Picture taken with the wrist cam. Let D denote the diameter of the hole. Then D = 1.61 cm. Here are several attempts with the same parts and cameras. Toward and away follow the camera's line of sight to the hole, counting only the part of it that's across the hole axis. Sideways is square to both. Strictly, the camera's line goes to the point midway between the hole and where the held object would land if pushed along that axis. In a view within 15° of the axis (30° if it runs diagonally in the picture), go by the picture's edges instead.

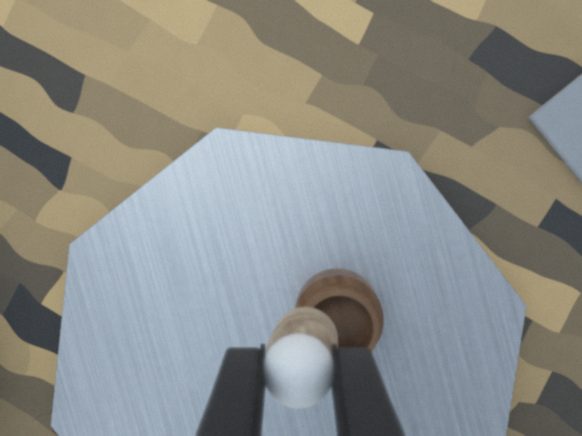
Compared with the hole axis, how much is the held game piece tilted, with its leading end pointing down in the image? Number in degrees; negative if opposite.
2.5
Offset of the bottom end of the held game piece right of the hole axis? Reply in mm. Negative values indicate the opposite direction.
-7.8
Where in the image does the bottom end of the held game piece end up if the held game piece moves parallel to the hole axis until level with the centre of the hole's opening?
[306, 328]

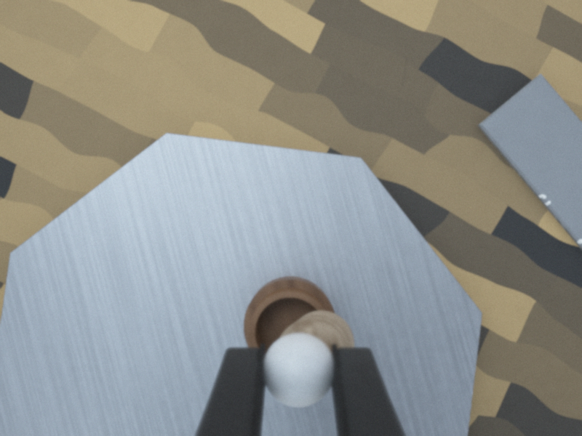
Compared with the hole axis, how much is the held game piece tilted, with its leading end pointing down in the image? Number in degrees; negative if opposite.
-0.6
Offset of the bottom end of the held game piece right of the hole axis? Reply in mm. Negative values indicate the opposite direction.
7.3
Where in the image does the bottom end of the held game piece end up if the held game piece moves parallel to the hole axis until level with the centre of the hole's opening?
[321, 339]

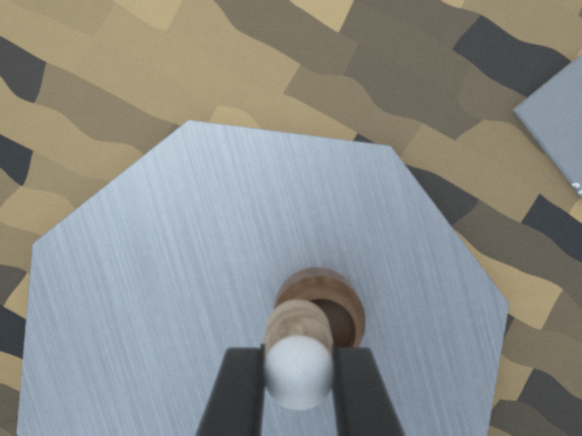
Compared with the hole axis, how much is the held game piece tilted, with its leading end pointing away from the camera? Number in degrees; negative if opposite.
0.0
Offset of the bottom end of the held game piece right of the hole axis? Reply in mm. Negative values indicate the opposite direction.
-5.2
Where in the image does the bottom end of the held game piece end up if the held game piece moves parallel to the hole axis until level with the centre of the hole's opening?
[297, 326]

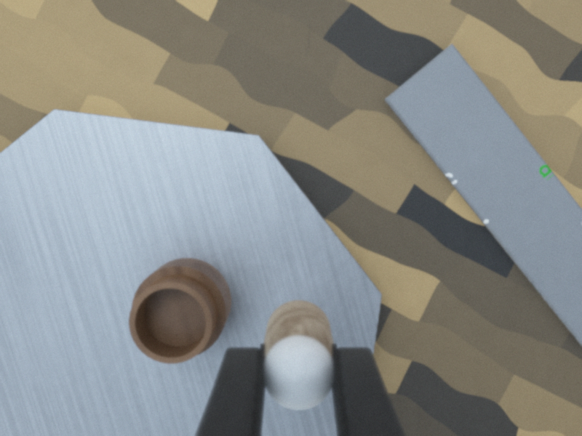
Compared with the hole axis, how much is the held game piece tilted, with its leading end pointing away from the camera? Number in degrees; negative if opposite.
0.1
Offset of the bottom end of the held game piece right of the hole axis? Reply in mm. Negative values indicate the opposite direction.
27.7
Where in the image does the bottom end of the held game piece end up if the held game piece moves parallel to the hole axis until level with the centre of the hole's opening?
[298, 328]

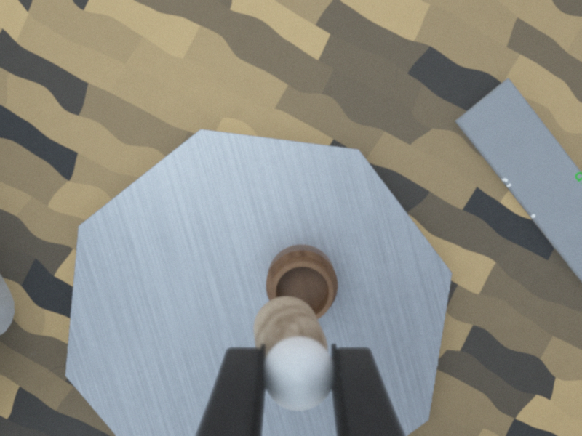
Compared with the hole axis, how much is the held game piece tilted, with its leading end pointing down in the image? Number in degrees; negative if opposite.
-1.4
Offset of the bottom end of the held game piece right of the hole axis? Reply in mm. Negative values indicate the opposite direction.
-4.5
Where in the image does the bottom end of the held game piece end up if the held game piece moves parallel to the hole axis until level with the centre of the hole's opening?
[287, 282]

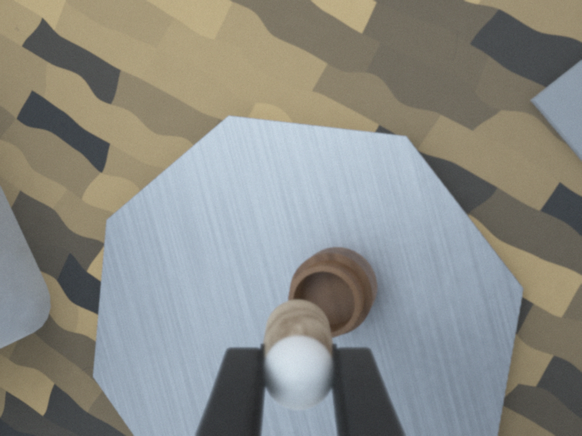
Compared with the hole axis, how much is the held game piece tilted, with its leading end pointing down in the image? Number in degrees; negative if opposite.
-0.3
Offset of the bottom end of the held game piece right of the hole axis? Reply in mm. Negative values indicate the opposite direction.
-1.9
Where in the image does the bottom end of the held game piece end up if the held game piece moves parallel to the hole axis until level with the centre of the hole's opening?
[316, 308]

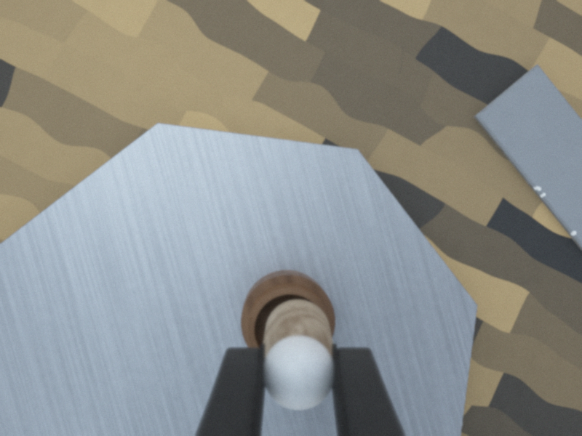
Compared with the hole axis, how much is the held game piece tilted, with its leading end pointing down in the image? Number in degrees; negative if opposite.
-4.9
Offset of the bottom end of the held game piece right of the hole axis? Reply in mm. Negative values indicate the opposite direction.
1.7
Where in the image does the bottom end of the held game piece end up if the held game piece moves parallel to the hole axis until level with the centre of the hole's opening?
[297, 329]

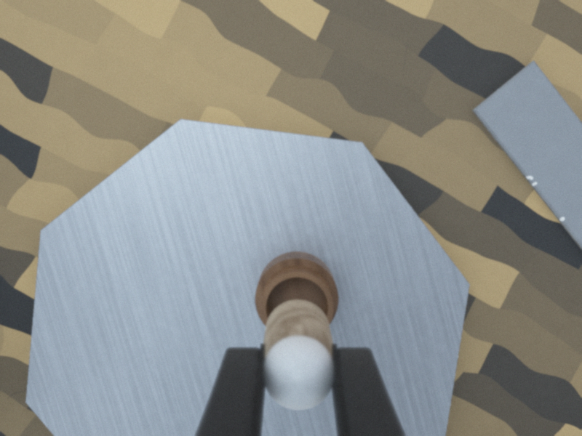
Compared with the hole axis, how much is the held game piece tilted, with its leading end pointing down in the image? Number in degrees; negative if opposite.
0.0
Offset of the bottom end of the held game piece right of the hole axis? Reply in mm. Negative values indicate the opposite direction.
0.0
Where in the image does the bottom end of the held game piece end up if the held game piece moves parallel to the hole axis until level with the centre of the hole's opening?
[297, 308]
